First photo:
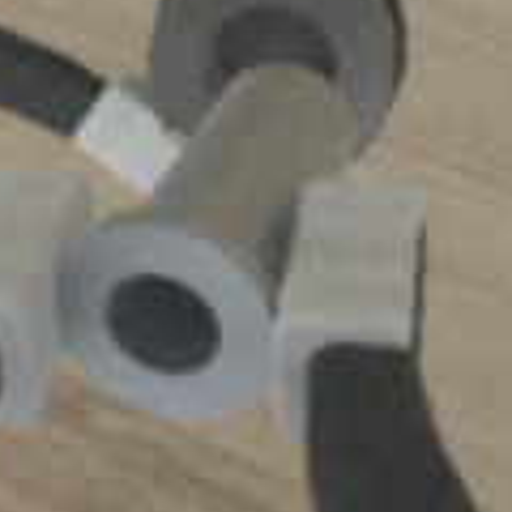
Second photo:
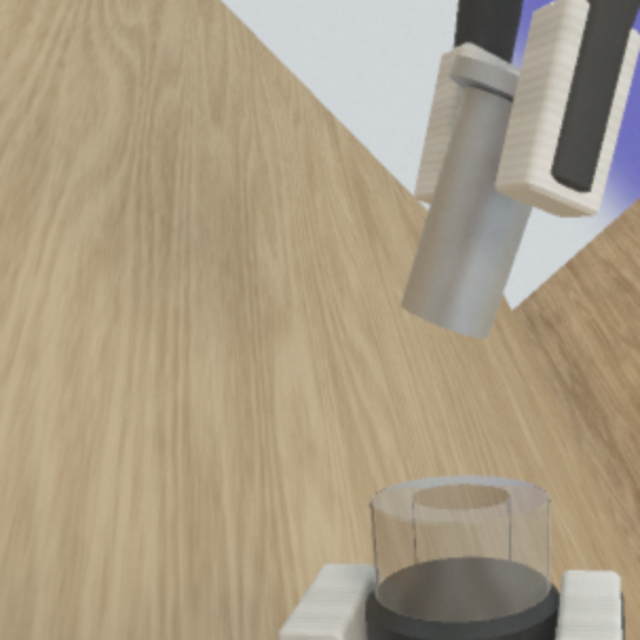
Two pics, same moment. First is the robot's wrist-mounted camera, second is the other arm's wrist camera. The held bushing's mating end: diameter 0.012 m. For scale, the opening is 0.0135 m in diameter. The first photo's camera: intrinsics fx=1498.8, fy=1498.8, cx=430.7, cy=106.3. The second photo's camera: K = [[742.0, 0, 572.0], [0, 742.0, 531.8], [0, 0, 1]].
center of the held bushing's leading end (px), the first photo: (287,126)
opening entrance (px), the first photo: (270,73)
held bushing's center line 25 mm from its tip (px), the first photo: (181,295)
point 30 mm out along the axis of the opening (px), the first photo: (242,147)
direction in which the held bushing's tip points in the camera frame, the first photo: [0.21, -0.46, 0.86]
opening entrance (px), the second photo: (461,496)
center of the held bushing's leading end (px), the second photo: (445,320)
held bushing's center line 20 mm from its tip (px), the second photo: (495,163)
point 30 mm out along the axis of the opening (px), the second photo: (454,265)
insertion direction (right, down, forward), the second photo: [-0.02, 0.95, 0.31]
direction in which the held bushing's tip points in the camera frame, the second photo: [-0.37, 0.87, 0.34]
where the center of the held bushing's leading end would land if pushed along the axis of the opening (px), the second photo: (451,491)
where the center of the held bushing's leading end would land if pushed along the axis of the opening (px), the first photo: (302,72)
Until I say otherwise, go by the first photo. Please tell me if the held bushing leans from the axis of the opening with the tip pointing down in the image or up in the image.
up
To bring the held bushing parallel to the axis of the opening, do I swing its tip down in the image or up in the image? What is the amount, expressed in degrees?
down, 15°
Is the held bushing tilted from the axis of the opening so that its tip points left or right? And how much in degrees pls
right, 14°
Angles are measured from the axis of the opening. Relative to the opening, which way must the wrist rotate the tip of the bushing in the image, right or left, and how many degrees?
Left, 14 degrees
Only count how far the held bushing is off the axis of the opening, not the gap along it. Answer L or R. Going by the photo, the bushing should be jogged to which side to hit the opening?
L
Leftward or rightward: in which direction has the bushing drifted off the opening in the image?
Rightward
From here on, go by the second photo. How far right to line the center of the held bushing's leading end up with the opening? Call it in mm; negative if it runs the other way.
1
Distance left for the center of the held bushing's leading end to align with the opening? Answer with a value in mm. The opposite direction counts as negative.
-1
